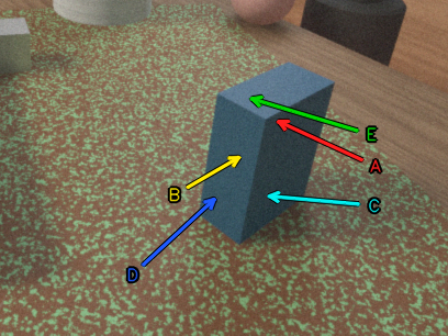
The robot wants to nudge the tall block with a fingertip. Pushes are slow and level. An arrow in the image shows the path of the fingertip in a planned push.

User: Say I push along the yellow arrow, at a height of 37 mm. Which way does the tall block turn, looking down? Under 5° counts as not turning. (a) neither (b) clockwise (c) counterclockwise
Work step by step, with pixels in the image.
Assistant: The push goes from (187, 187) to (238, 157).
In the image, it goes mostly right.
The center of mass is at (264, 149). Projected to the push's height, it's at (266, 141).
The push's line passes through the center of mass.
Pushing right, through the center of mass, slides it with almost no turn.
Answer: a
